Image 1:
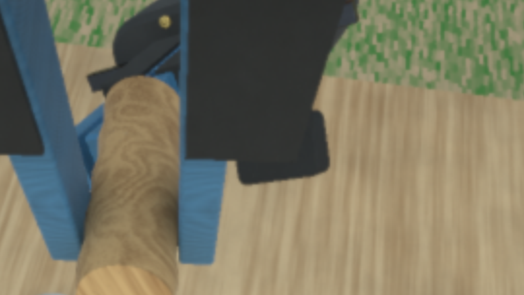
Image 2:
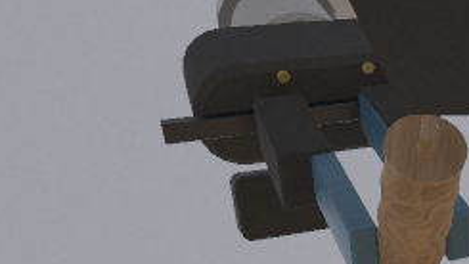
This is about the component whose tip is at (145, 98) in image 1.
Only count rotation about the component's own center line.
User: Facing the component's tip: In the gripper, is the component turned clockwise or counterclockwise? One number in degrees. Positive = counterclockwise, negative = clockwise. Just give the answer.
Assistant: -22
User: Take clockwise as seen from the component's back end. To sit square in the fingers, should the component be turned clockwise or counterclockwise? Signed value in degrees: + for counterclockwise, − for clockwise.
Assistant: -22
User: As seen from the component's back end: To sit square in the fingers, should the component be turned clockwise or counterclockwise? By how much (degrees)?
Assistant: Clockwise, 22 degrees
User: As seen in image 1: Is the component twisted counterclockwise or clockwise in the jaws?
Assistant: Counterclockwise
